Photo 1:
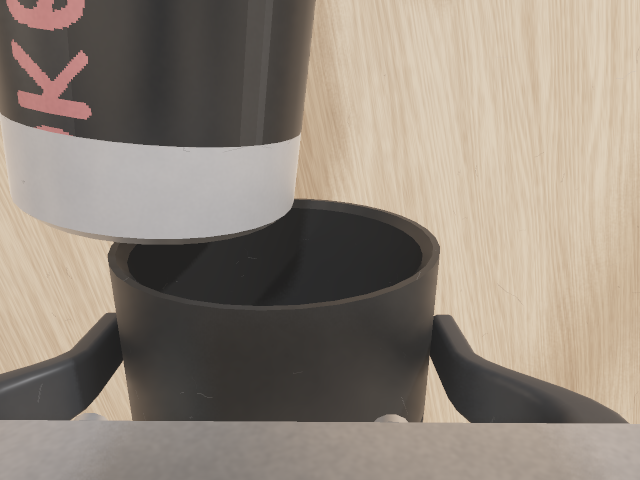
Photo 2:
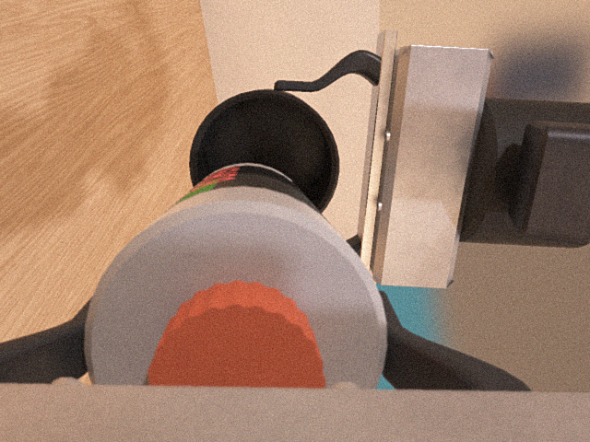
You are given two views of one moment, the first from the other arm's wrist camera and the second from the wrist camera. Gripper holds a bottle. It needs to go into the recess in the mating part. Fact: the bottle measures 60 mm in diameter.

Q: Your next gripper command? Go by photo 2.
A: Tilt the bottle's back end 3.8° to the left and 6.5° toward the bottom of the picture, pivoting on its leading end. Shift the bottle 8.1 mm to the right and 26.4 mm toward the top of the picture. Then slide it straight in.
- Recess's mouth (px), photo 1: [277, 236]
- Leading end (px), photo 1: [164, 195]
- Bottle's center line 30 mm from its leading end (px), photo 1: [163, 57]
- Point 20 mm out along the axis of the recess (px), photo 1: [275, 146]
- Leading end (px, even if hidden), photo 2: [247, 226]
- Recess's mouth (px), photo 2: [264, 168]
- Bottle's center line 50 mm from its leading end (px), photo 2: [246, 255]
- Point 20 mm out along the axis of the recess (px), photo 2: [262, 177]
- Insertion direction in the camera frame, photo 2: [-0.01, -0.31, 0.95]
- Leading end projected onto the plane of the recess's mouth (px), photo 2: [249, 222]
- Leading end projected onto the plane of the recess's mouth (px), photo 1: [167, 227]
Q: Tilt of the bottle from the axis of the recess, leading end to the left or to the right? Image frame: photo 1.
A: Left
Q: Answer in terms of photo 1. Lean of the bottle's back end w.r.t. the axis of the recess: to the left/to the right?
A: Right
